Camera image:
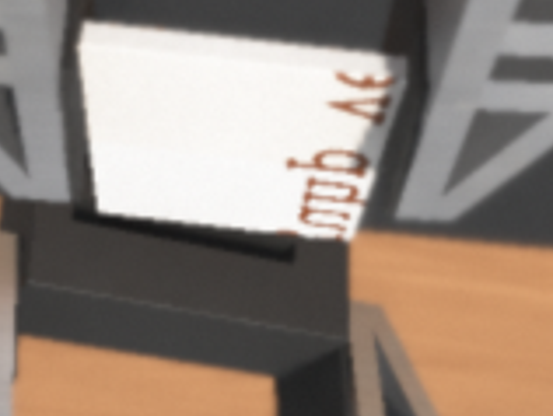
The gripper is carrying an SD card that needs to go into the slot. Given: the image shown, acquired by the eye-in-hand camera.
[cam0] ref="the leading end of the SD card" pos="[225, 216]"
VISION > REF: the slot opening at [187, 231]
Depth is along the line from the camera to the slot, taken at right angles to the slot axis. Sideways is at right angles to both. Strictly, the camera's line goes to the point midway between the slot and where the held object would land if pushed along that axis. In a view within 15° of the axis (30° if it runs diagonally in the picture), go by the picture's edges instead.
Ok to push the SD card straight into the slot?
Not yet. Tilt the SD card's rear end 15° toward the bottom of the picture and 15° away from the viewer, pivoting on its leading end. Roll it 4° anticlockwise, as seen from its rear end. Move the SD card 1.5 mm toward the top of the picture and 1.6 mm away from the viewer. Then slide it straight in.
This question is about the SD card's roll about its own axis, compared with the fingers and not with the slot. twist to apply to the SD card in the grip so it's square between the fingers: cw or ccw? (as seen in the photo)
ccw
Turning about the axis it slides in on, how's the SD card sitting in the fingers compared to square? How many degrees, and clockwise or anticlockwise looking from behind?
4 degrees clockwise
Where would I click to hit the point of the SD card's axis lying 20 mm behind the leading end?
[235, 123]
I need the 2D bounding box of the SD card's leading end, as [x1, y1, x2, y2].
[99, 191, 351, 240]
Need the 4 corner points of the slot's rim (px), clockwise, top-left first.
[73, 196], [295, 242], [294, 264], [71, 220]
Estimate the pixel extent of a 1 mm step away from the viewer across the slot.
8.4
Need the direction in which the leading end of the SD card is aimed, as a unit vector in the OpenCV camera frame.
[-0.01, 0.28, 0.96]
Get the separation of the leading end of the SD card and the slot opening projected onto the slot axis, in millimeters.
9.9 mm
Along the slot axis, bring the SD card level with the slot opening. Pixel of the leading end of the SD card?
[186, 251]
